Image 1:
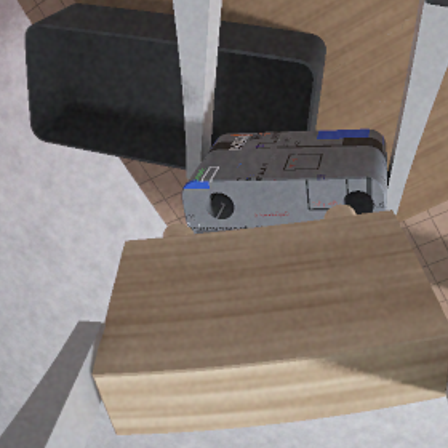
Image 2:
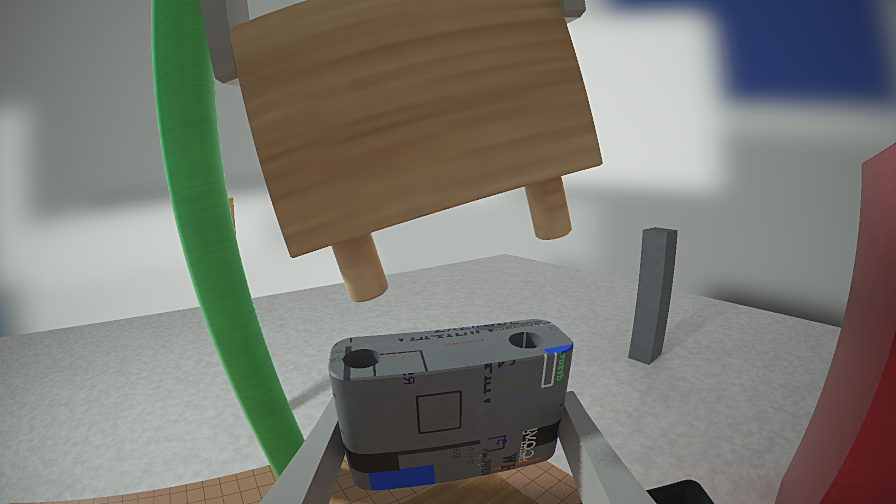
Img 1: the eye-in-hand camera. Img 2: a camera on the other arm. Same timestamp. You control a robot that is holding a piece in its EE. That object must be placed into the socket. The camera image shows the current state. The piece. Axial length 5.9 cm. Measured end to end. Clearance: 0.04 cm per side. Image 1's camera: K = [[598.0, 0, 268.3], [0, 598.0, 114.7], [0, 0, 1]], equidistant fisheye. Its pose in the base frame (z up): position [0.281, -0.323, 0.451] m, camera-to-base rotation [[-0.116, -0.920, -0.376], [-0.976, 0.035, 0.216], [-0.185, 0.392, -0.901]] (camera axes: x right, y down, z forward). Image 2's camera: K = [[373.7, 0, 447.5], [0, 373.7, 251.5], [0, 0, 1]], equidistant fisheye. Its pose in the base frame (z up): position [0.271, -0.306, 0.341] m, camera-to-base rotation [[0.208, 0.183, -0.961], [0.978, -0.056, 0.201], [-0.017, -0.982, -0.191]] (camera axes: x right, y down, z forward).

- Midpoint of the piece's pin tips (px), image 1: [259, 227]
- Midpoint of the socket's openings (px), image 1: [287, 205]
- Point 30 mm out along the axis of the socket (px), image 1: [268, 260]
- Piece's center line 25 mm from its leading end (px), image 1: [265, 284]
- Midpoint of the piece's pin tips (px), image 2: [466, 263]
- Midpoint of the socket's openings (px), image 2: [447, 350]
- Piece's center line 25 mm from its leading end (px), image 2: [434, 148]
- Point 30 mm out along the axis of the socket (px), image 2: [445, 232]
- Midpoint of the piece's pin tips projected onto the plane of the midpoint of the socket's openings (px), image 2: [465, 362]
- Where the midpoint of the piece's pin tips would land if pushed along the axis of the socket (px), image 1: [275, 186]
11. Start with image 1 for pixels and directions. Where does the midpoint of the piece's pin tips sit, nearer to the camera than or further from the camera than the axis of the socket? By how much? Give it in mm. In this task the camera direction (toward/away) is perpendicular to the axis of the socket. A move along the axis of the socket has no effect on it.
5 mm nearer
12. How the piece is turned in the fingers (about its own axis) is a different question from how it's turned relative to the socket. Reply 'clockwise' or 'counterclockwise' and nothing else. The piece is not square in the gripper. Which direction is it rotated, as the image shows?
counterclockwise
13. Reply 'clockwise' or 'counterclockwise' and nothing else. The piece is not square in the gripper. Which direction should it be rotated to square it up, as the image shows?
clockwise
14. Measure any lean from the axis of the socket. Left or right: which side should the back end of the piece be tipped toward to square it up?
Left
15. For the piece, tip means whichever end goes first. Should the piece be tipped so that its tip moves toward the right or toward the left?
Its tip should move toward the right.
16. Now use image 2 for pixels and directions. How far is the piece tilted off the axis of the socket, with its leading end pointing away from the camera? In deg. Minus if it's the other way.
+1
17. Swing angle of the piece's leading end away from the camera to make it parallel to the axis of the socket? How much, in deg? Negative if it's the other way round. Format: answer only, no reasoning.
-1
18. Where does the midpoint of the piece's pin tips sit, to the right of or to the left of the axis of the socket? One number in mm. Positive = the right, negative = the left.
+4
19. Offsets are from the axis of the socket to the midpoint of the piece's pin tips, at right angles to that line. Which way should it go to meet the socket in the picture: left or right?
Left
